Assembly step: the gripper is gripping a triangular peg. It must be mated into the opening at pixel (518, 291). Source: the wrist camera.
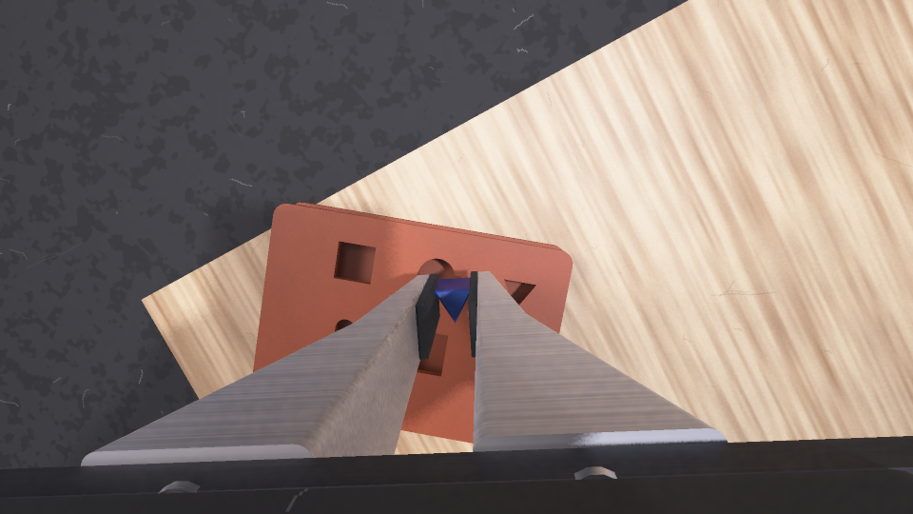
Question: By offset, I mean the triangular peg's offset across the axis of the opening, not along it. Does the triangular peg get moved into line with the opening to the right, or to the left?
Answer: right
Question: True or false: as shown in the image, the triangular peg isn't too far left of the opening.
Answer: False
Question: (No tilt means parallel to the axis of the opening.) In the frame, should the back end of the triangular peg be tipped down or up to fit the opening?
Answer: down
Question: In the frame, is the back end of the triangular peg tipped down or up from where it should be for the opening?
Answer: up
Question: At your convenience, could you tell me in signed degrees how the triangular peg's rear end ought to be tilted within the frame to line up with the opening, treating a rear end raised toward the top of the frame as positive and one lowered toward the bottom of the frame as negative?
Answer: -3.9°
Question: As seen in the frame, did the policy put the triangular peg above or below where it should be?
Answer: Above
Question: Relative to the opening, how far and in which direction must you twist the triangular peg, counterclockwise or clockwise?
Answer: Twist it 13.3° clockwise.
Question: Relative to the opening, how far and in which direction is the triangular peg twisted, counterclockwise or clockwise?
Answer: It's twisted 13.3° counterclockwise.
